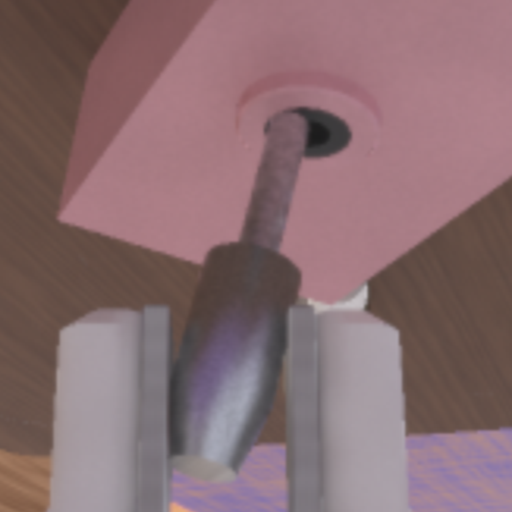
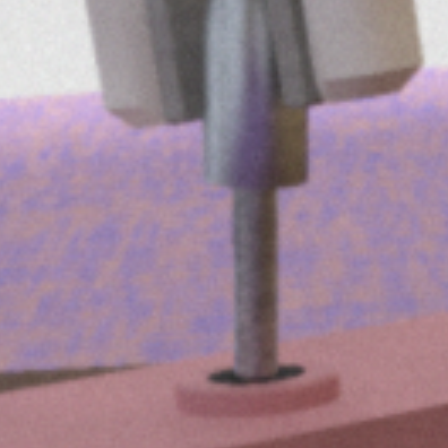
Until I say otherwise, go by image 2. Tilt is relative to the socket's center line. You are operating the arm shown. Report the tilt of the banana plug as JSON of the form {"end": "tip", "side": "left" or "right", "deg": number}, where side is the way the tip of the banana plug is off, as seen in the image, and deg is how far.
{"end": "tip", "side": "left", "deg": 5}
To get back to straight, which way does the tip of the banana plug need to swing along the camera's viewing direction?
Toward the camera
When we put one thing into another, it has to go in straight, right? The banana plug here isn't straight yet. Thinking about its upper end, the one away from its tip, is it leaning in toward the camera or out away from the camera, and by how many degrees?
In toward the camera, 5 degrees.
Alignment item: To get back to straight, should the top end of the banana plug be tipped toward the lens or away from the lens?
The top end should be tipped 5° away from the lens.
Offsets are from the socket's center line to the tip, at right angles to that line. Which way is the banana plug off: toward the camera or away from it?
Toward the camera, 3.2 mm.
